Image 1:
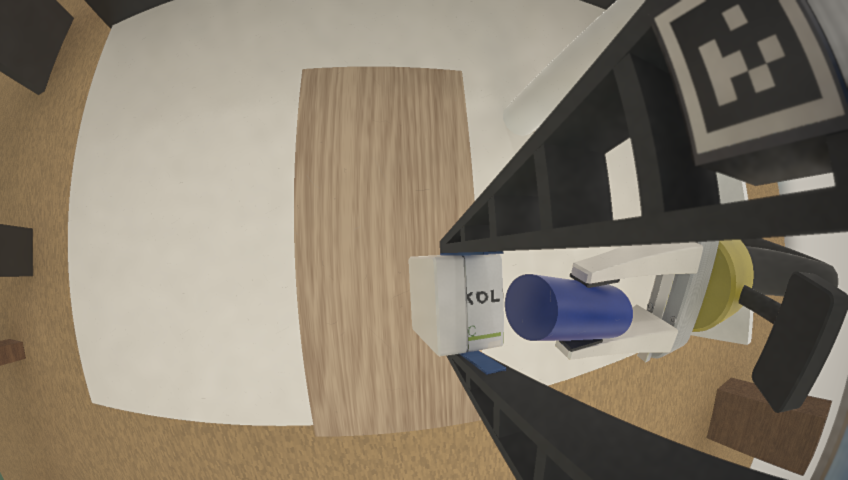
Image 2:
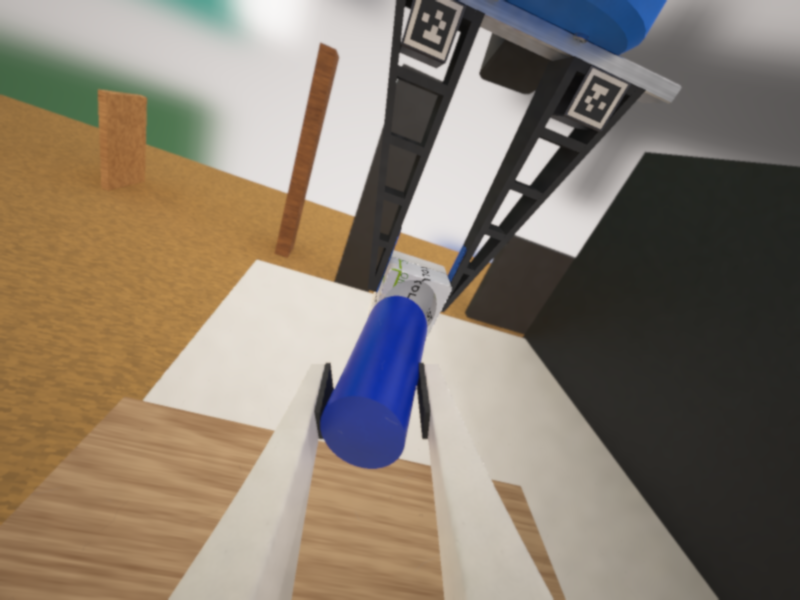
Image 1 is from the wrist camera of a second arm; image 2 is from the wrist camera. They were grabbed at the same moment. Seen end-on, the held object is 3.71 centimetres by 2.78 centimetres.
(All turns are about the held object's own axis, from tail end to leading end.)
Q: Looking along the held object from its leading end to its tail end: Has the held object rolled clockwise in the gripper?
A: no
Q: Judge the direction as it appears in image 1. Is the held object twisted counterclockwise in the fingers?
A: yes
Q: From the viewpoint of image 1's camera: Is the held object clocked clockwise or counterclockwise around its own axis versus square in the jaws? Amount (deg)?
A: counterclockwise, 9°
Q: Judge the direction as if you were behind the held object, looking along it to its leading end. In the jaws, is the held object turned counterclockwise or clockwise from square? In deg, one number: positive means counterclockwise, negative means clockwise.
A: -9
